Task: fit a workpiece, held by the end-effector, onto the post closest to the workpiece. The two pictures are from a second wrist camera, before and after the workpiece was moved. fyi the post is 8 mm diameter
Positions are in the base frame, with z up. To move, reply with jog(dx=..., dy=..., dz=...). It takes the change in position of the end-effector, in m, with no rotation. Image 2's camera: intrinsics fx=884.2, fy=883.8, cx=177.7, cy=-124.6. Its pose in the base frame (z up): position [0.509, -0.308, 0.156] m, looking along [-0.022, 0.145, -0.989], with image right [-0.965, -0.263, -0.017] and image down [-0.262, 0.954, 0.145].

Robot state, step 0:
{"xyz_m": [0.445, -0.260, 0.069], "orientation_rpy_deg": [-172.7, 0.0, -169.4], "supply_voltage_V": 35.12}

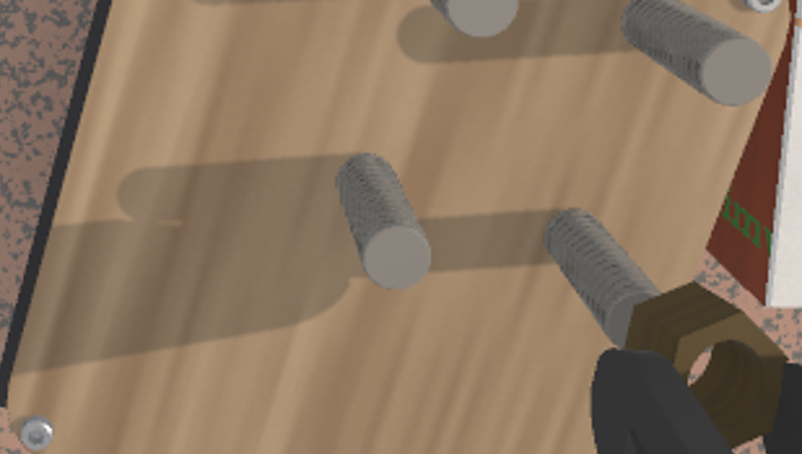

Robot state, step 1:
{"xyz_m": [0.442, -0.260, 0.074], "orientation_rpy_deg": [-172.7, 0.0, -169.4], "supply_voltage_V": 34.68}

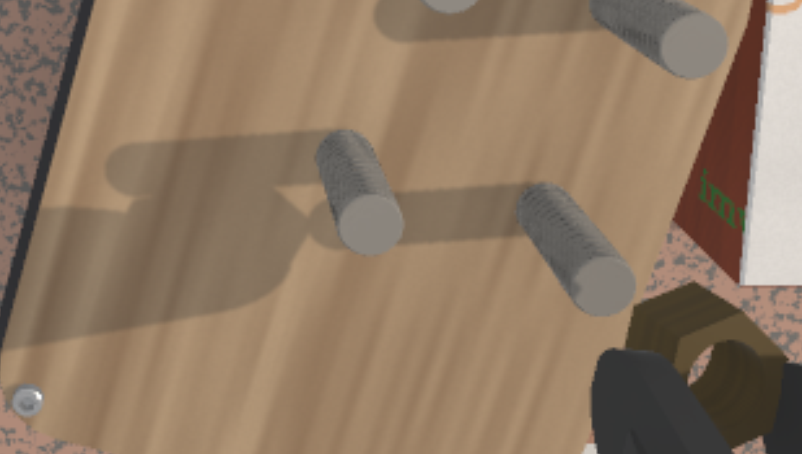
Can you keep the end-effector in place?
jog(dx=0.000, dy=0.000, dz=0.000)
